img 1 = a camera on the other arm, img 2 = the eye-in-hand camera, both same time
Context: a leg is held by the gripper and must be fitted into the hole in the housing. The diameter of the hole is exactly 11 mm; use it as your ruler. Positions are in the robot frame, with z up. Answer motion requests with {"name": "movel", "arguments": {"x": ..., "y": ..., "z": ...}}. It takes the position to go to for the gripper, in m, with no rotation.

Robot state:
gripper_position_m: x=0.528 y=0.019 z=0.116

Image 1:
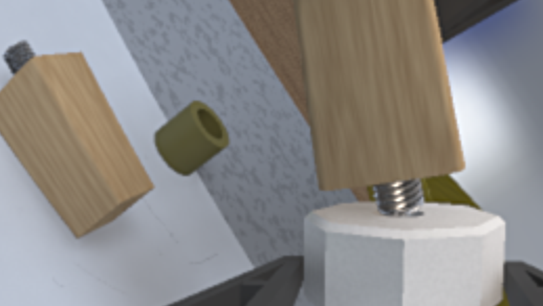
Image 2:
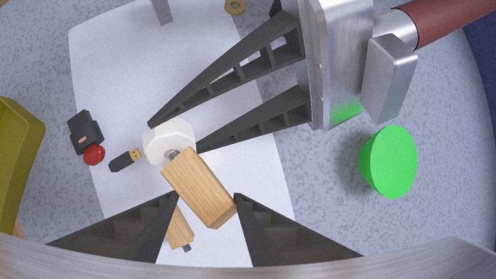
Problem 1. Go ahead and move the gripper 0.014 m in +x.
{"name": "movel", "arguments": {"x": 0.542, "y": 0.019, "z": 0.116}}
